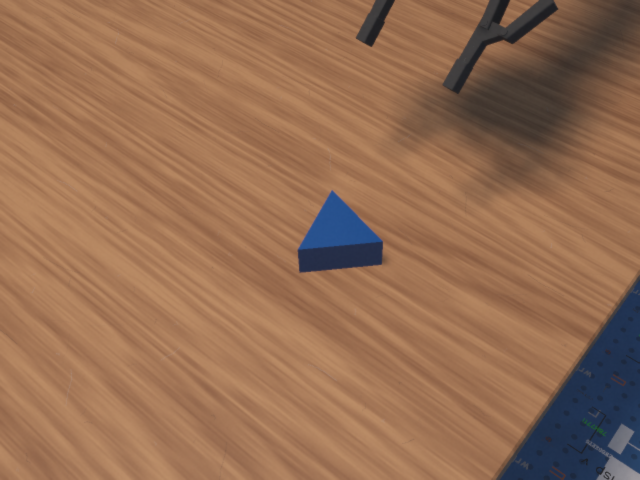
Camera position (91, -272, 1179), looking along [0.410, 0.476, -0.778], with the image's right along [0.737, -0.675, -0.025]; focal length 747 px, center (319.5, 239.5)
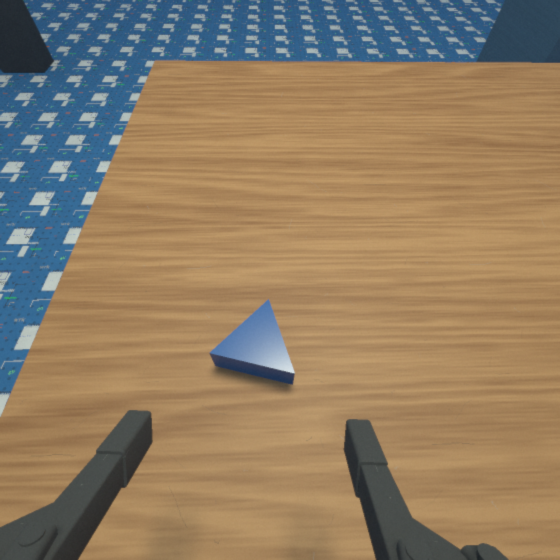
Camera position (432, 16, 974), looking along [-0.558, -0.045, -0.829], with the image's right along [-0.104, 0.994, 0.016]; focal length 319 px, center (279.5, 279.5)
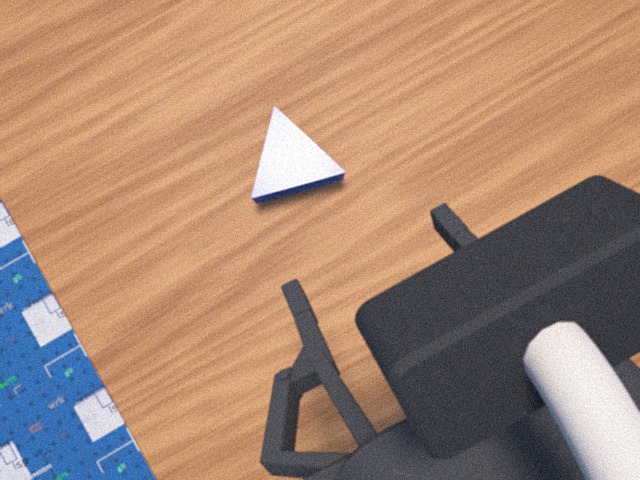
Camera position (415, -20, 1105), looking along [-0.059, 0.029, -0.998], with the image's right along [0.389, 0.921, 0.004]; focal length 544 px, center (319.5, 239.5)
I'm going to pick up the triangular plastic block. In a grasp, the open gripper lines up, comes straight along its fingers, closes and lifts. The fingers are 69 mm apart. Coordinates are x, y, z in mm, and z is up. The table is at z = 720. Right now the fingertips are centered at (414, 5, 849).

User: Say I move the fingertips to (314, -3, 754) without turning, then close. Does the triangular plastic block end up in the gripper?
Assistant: No
